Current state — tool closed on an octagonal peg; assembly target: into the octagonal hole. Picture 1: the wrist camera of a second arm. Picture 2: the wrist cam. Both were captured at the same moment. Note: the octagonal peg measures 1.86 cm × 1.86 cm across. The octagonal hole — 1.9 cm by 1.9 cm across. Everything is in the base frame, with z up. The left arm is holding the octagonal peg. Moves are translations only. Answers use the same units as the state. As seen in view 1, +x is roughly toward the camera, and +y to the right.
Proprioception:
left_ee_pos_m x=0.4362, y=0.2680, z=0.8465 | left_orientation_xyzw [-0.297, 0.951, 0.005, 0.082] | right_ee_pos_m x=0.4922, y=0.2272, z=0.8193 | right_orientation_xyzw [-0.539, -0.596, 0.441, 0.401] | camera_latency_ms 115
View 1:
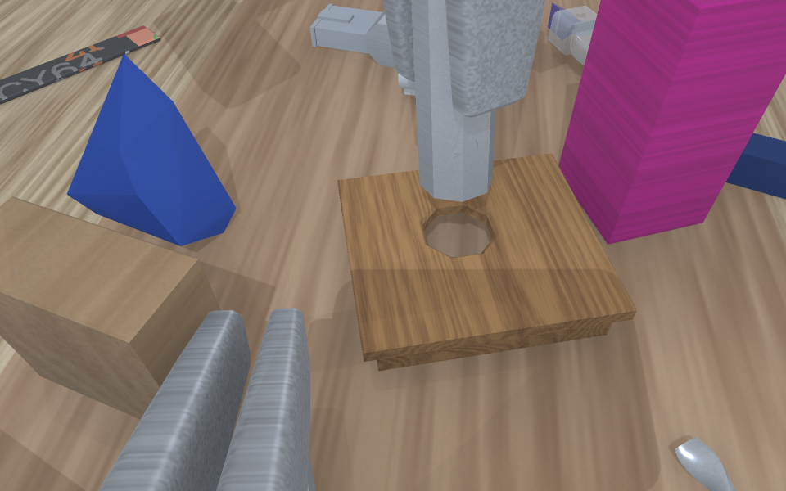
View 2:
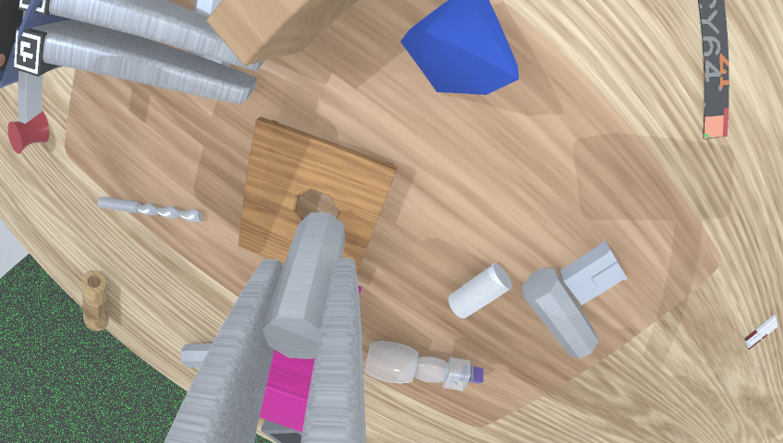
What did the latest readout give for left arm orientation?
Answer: [-0.297, 0.951, 0.005, 0.082]
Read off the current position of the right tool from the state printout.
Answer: x=0.4922, y=0.2272, z=0.8193
